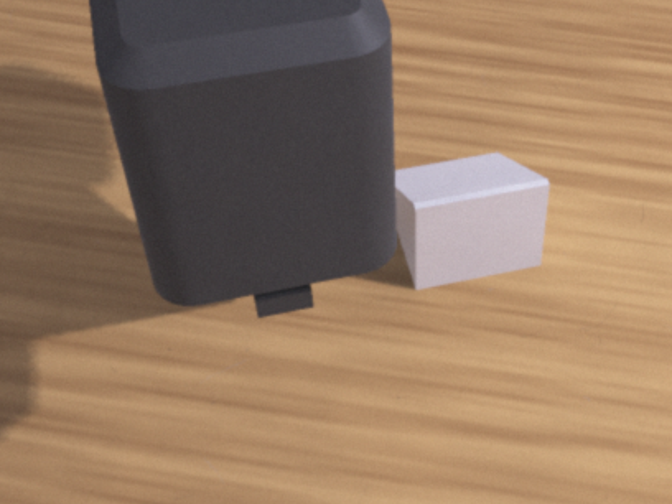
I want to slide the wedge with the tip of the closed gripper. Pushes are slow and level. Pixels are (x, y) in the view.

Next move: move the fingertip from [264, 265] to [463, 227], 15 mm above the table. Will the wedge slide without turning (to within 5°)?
No.
